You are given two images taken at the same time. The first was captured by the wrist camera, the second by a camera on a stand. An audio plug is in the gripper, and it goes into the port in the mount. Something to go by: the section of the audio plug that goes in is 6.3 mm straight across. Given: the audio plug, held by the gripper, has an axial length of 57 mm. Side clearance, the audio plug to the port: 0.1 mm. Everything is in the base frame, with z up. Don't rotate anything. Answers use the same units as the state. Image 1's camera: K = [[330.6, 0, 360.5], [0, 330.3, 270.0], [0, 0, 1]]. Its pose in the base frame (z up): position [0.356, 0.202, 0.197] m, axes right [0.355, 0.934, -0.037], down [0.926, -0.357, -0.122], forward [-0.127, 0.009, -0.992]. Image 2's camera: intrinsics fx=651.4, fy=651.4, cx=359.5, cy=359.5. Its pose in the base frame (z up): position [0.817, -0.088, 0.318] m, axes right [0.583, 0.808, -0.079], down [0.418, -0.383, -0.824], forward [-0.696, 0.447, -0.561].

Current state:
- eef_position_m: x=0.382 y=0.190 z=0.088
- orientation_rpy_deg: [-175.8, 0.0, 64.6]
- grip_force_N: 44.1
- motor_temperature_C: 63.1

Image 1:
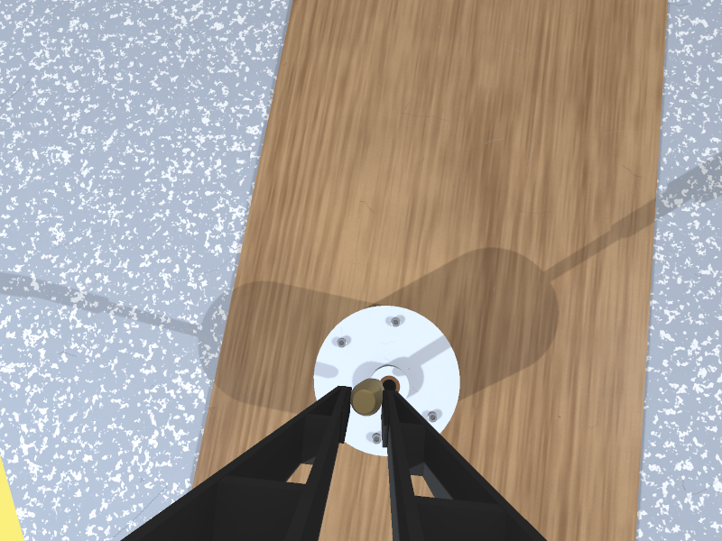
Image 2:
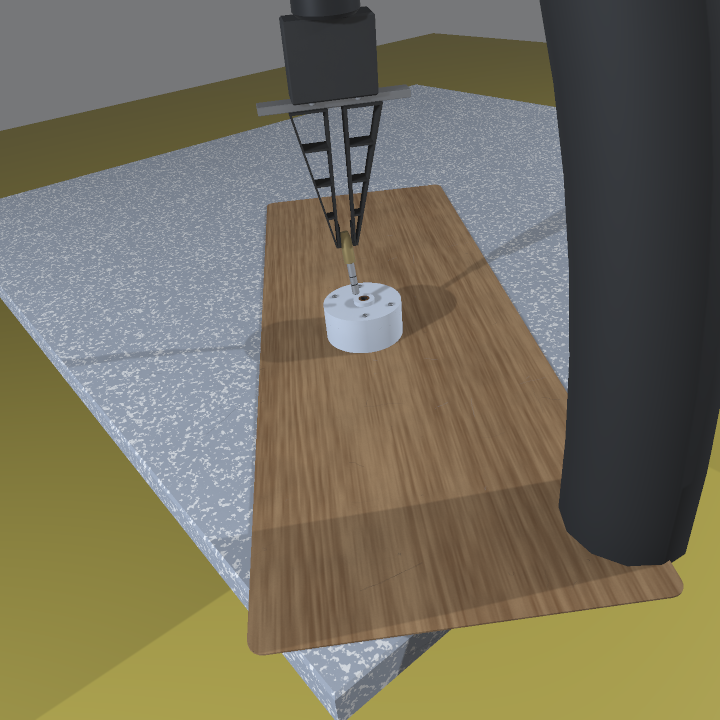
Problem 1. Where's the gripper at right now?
x=0.382 y=0.190 z=0.088
